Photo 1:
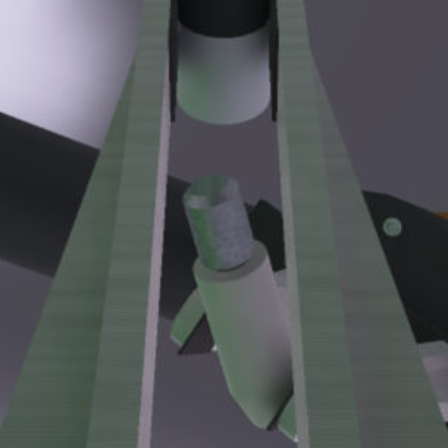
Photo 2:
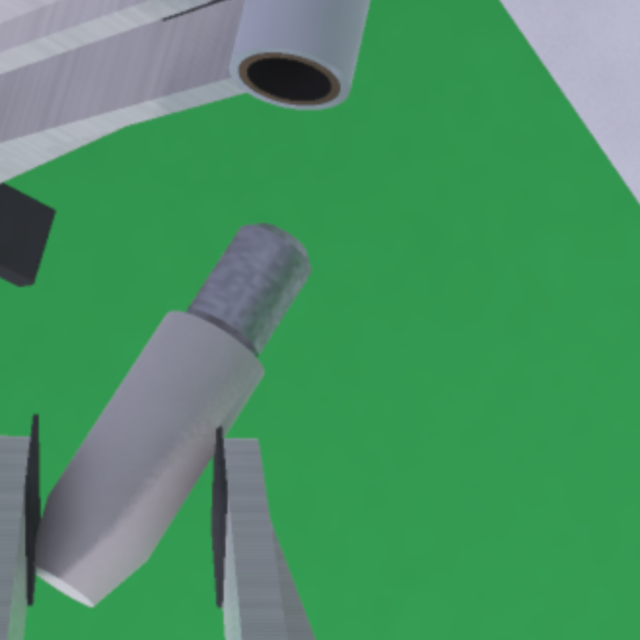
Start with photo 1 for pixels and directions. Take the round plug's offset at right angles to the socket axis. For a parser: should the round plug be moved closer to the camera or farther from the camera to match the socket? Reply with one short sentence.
It should be moved closer to the camera.
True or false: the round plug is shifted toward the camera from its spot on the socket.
False
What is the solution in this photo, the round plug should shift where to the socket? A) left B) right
B
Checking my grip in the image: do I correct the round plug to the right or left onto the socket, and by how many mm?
Right, 2.4 mm
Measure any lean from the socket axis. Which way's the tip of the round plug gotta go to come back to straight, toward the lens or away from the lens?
Toward
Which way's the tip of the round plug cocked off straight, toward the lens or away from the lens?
Away
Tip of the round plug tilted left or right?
Left
